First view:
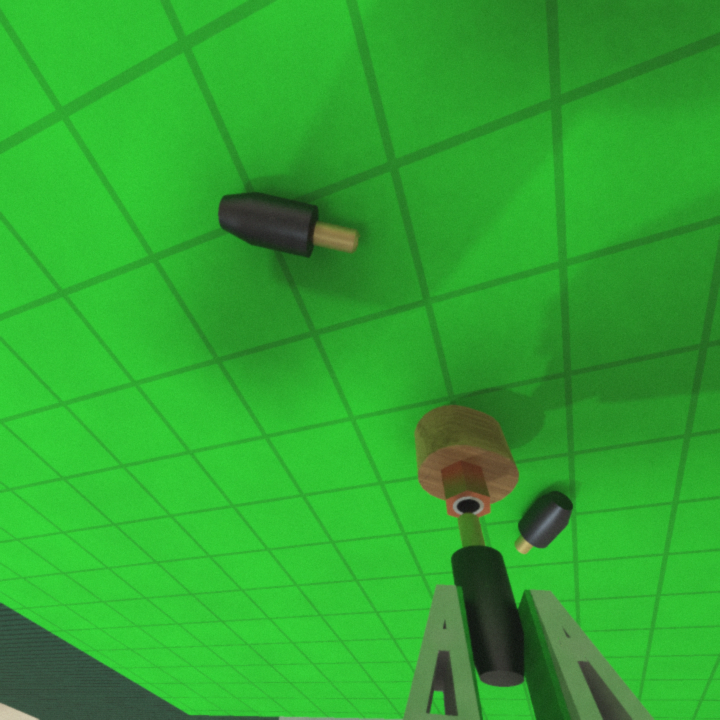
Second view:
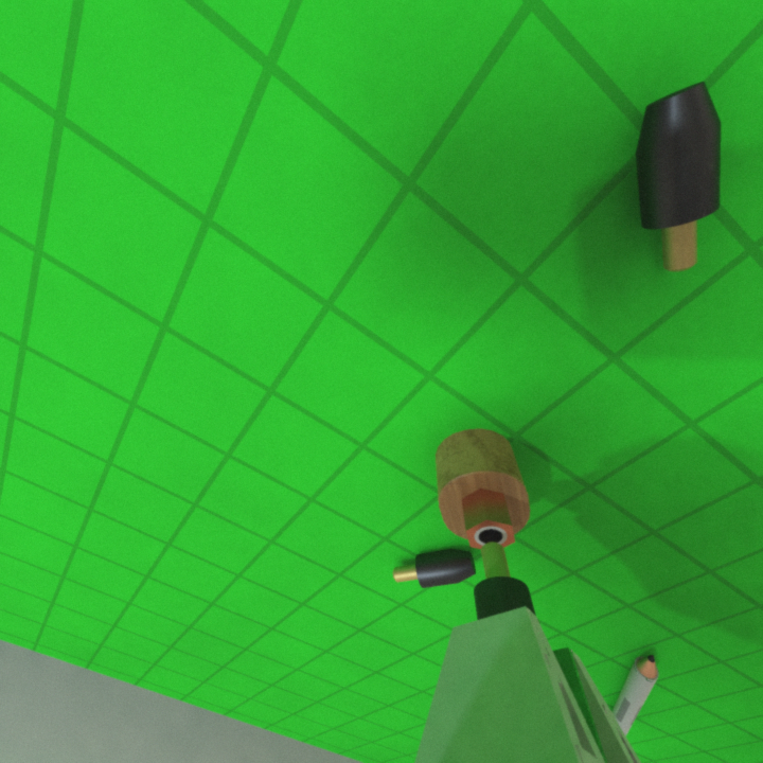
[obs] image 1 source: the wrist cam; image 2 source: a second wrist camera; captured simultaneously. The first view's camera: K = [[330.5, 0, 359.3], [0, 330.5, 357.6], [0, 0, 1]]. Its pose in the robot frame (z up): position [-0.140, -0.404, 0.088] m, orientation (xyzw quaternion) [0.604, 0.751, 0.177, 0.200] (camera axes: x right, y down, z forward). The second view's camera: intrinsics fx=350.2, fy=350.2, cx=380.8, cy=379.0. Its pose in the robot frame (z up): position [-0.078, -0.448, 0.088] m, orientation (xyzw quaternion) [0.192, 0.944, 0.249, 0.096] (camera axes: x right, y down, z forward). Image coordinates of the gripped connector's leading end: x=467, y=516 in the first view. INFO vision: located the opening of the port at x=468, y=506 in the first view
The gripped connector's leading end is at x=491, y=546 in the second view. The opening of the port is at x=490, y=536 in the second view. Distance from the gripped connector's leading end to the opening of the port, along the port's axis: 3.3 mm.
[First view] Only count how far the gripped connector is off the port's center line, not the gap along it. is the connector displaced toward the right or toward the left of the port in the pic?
toward the left

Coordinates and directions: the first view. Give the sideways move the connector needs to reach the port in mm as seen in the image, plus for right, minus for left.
+1 mm

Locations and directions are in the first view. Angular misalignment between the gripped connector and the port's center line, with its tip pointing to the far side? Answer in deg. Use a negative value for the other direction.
0.0
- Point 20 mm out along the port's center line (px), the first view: x=485, y=587
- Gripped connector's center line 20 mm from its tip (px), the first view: x=485, y=603
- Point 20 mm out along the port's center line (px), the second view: x=507, y=621
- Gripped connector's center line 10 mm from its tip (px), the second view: x=500, y=587
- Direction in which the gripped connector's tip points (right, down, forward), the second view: [0.09, -0.51, 0.86]
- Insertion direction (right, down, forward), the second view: [0.09, -0.51, 0.86]
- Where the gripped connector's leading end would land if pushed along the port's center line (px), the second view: x=489, y=534
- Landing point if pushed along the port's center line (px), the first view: x=465, y=505
